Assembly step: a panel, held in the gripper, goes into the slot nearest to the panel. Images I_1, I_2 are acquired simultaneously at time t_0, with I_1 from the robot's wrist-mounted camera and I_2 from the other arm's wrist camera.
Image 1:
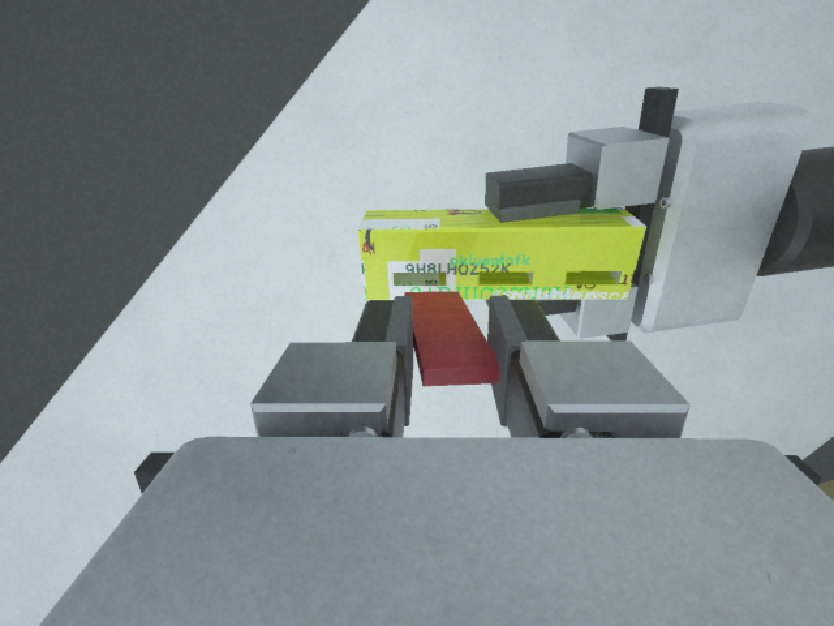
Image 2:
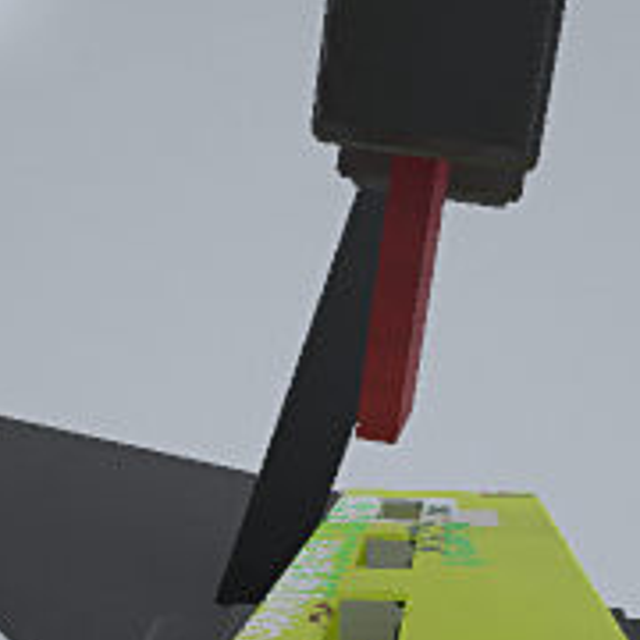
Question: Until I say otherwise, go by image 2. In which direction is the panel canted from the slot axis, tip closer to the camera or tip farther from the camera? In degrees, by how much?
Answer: 9° farther
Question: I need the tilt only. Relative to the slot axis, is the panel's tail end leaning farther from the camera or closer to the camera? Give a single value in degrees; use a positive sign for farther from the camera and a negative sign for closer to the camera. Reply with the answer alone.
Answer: -9
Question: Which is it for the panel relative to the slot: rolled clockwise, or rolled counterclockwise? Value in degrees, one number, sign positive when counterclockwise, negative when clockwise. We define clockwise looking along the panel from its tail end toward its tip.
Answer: -3
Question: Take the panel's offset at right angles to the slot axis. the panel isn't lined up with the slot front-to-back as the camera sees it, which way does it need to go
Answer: back, away from the camera
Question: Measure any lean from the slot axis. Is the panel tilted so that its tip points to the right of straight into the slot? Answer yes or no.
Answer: no
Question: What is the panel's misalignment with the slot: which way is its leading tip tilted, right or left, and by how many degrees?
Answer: Left, 7 degrees
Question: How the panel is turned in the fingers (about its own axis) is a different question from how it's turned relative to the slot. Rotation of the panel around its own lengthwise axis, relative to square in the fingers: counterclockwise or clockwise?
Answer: Clockwise
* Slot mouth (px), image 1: (419, 279)
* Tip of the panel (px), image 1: (431, 297)
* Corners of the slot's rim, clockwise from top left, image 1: (393, 273), (446, 272), (446, 286), (393, 286)
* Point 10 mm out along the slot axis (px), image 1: (419, 291)
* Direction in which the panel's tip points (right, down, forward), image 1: [-0.11, -0.39, 0.91]
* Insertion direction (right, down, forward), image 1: [0.04, -0.51, 0.86]
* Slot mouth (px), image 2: (399, 508)
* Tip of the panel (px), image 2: (385, 424)
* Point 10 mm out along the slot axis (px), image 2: (401, 435)
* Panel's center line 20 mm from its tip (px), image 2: (407, 267)
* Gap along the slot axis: 11.6 mm
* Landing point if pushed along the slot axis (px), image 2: (383, 512)
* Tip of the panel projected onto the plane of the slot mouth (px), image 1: (431, 284)
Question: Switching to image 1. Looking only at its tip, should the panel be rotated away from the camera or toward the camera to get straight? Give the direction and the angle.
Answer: Toward the camera, 8°
